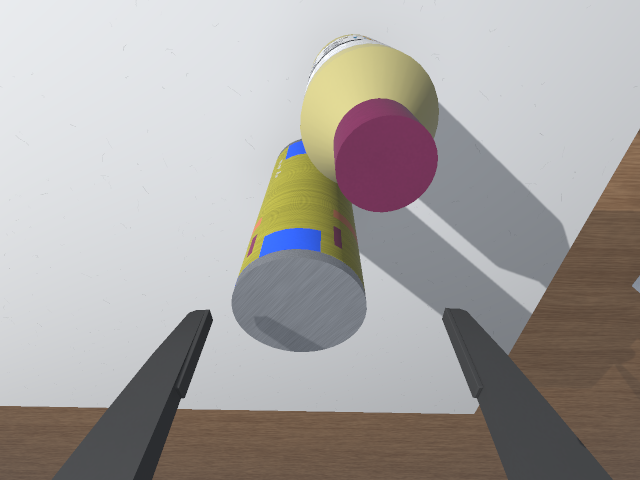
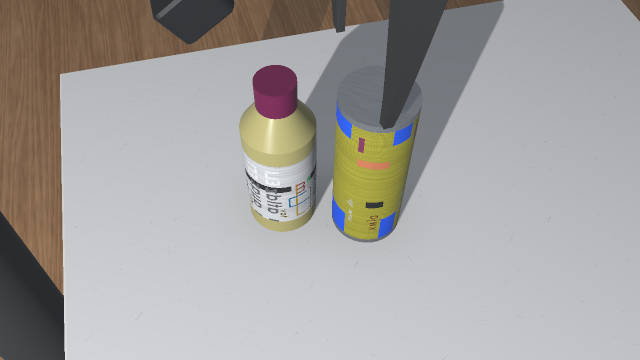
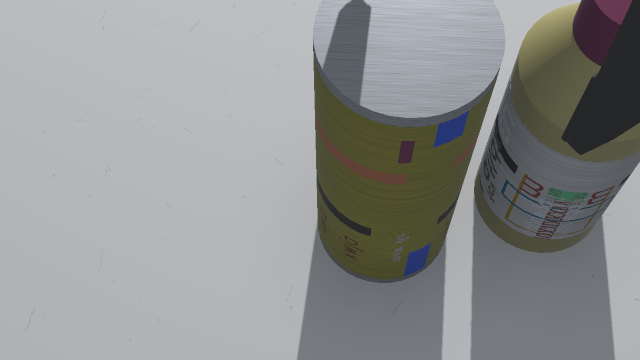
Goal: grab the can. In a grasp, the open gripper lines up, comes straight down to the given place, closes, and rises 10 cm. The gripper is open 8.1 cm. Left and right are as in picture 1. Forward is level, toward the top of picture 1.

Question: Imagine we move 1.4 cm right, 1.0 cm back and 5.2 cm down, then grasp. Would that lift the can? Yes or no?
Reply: No

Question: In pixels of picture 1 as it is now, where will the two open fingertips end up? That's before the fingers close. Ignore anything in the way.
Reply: [272, 248] and [434, 247]

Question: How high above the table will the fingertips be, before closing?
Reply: 9.2 cm
